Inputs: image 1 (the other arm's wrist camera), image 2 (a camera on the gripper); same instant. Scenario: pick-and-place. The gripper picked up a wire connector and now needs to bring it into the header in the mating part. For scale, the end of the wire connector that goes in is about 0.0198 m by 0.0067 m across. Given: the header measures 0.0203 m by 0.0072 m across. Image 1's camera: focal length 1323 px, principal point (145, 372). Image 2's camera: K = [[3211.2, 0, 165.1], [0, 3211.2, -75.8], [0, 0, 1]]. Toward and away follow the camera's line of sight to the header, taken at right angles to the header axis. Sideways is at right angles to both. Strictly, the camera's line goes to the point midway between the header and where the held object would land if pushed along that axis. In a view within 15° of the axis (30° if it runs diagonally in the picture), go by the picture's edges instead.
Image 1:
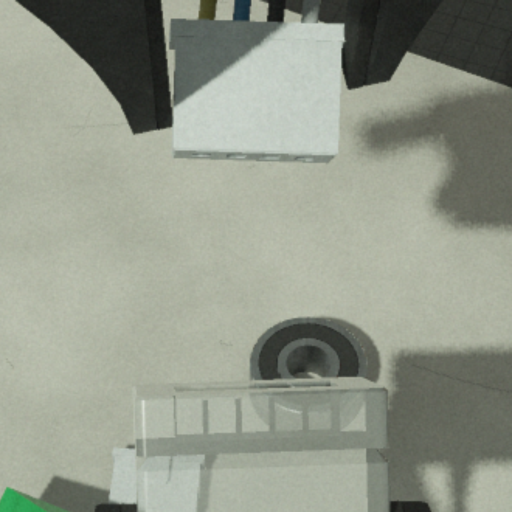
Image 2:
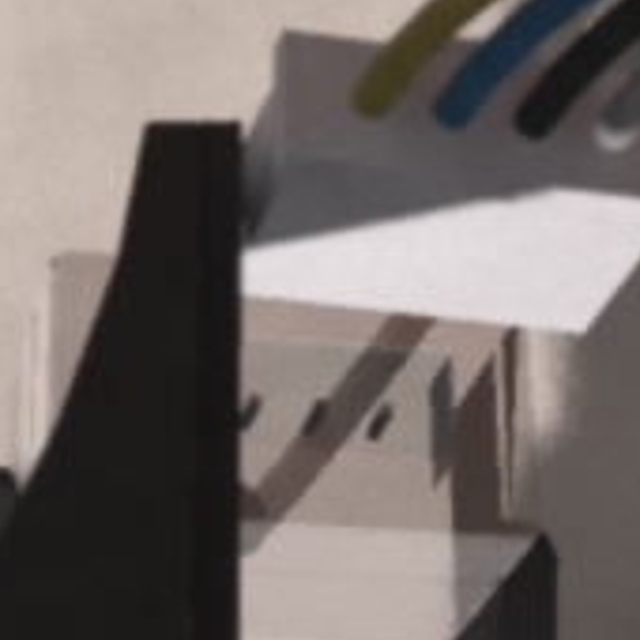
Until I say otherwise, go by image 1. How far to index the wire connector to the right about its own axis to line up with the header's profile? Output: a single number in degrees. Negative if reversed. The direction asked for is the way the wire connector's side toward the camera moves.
+1
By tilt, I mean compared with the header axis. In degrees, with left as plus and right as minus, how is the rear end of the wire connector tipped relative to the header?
-4°
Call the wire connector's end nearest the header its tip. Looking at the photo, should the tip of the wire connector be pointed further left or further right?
It should be pointed further right.
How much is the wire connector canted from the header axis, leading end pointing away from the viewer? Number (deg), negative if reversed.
-4
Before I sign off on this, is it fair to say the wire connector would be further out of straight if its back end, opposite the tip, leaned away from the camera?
Yes
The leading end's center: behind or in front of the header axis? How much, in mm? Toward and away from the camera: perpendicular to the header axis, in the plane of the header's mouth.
3 mm in front
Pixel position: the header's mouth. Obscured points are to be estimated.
(254, 386)
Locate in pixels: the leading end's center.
(252, 156)
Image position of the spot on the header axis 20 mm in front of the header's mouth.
(250, 226)
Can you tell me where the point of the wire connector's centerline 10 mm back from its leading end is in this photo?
(255, 74)
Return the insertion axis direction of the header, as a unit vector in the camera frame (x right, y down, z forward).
[0.03, 1.00, 0.08]
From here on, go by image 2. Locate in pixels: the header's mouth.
(294, 393)
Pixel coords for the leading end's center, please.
(401, 258)
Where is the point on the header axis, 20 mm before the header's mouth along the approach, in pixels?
(362, 266)
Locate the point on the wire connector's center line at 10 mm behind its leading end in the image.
(457, 170)
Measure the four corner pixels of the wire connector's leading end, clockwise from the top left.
(222, 182), (573, 225), (580, 335), (222, 294)
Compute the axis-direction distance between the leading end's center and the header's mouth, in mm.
28
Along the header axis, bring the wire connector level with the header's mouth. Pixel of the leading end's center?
(299, 440)
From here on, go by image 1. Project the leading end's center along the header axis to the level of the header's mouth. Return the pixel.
(259, 388)
